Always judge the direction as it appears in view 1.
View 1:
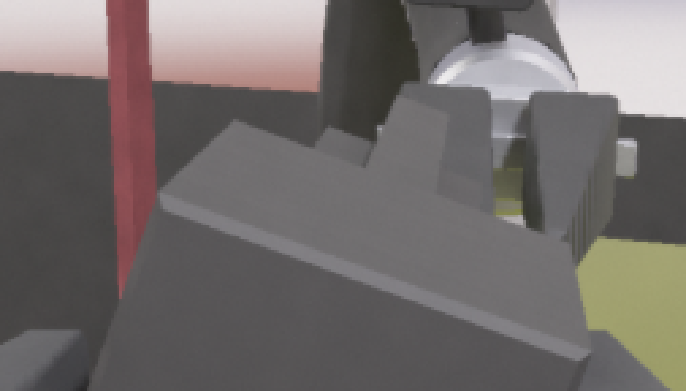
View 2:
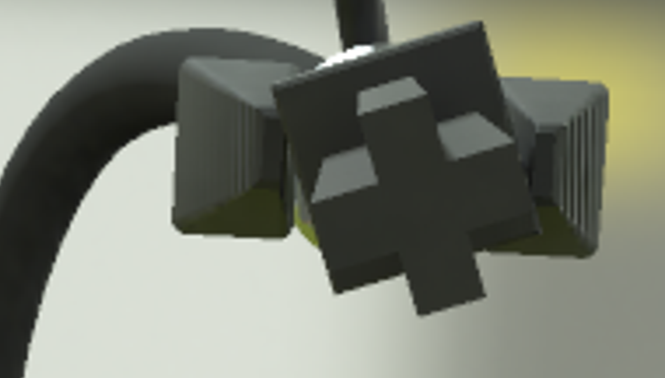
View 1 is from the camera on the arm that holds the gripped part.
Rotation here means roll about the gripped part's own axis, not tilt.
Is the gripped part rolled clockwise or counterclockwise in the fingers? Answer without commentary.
Clockwise
